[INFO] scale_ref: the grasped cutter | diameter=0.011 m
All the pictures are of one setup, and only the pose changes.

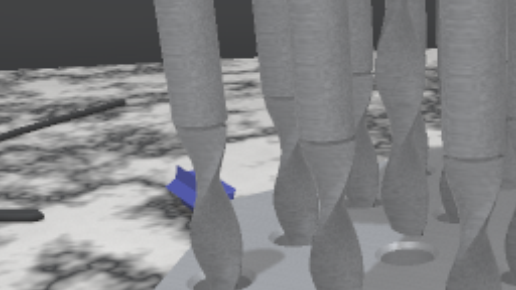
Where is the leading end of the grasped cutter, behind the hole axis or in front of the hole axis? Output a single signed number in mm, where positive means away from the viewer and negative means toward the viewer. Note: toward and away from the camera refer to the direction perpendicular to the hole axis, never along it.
0.2
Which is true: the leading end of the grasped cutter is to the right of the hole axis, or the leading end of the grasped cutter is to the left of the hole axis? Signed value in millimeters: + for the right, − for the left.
0.1
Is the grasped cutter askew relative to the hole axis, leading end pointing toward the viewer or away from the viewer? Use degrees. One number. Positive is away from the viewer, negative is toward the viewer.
0
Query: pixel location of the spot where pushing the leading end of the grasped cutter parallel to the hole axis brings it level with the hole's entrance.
[407, 252]

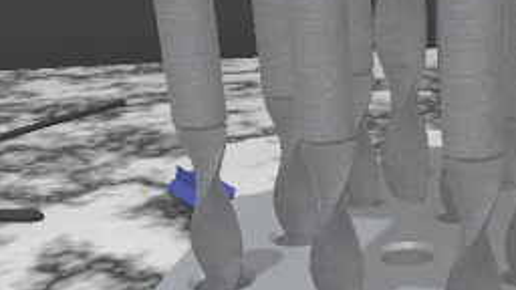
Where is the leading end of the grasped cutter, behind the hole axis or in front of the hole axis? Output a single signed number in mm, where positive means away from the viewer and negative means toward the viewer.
-0.1
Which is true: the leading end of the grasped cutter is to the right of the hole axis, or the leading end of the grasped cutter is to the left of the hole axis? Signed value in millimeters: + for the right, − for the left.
0.3
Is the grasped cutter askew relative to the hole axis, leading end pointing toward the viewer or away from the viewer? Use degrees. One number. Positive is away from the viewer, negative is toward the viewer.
1
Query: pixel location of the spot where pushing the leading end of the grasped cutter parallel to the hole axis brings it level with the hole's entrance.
[408, 253]

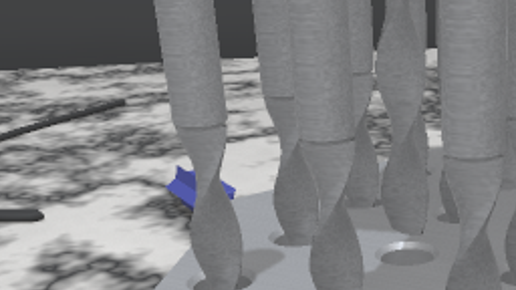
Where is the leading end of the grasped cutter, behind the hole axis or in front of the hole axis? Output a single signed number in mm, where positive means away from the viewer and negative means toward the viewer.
0.0
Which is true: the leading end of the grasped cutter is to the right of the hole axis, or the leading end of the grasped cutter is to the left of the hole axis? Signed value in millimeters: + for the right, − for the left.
0.0
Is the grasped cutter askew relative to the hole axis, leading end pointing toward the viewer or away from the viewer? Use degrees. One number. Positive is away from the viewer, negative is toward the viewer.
0
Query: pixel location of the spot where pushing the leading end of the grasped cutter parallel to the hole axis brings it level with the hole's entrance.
[407, 253]

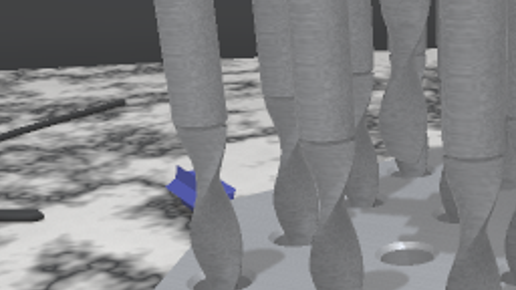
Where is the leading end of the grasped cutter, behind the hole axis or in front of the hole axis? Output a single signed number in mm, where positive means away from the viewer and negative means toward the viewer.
4.6
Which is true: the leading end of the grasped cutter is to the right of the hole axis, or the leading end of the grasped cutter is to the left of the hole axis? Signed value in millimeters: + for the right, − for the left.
-0.2
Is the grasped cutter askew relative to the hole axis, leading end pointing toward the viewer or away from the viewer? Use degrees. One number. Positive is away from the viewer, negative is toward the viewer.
4
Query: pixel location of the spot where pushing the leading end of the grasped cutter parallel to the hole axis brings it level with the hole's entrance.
[405, 246]

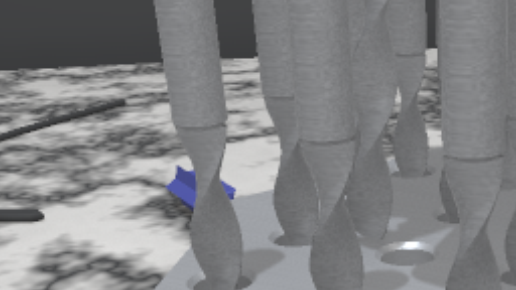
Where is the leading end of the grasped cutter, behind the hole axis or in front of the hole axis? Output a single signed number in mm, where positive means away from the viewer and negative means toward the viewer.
7.2
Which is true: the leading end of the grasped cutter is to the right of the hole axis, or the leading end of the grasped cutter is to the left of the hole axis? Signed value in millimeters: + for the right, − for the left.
-9.0
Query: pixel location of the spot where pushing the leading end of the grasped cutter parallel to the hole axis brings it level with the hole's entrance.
[369, 243]
